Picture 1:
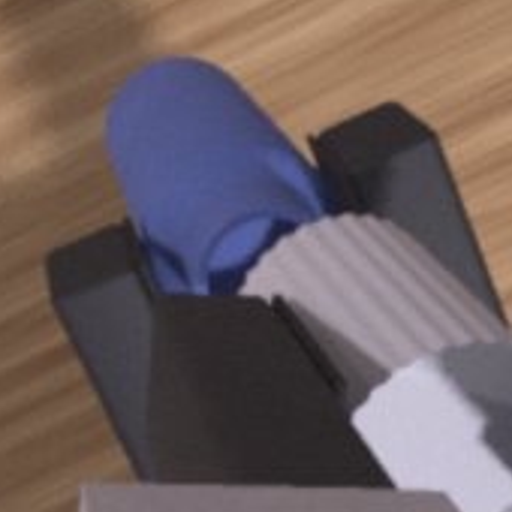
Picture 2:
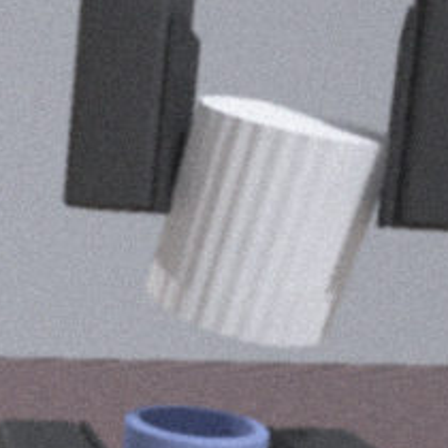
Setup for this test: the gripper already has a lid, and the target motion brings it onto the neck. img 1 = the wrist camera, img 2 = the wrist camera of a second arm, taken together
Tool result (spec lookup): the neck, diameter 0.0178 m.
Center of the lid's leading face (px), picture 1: (330, 308)
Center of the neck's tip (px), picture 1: (268, 277)
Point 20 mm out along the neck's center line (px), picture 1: (310, 345)
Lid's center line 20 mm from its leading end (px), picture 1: (425, 420)
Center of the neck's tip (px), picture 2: (195, 422)
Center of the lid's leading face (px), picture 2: (235, 307)
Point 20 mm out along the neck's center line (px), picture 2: (210, 267)
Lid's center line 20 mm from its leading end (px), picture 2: (285, 153)
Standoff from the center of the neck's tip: 15 mm
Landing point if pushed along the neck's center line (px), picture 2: (223, 421)
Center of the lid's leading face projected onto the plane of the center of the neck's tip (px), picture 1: (297, 260)
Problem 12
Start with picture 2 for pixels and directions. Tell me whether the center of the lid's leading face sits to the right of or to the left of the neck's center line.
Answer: Right
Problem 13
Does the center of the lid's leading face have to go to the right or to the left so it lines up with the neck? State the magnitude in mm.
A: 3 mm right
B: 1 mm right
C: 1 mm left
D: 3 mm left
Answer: D
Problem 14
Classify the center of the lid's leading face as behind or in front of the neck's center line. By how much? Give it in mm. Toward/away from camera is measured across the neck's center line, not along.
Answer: Behind, 2 mm
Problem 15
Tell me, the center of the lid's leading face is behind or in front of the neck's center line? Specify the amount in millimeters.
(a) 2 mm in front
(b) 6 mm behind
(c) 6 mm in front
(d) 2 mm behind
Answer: d
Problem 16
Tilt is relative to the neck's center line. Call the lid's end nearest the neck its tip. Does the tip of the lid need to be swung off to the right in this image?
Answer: Yes.
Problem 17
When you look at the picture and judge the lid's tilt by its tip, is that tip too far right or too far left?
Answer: The tip is too far left.
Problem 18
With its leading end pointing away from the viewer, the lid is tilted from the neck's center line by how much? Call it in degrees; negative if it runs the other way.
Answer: 11
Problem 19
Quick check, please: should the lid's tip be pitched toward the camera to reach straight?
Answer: Yes
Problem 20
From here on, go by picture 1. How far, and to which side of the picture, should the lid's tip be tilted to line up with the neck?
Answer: 12° to the right
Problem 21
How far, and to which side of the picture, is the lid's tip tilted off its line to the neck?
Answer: 12° to the left
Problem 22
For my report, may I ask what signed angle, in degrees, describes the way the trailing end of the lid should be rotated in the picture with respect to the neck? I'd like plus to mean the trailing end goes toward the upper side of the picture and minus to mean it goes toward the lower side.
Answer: +10°
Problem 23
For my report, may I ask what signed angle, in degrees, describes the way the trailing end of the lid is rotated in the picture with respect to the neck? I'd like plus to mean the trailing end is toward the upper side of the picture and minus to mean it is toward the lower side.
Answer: -10°
